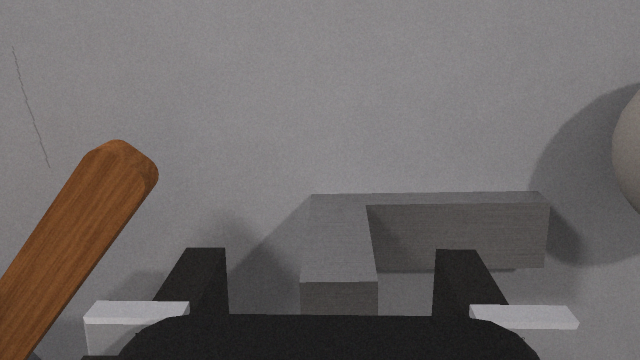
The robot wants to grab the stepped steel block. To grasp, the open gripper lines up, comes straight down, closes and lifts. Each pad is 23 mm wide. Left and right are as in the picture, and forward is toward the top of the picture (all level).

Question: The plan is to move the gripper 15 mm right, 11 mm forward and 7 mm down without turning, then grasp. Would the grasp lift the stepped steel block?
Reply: Yes.
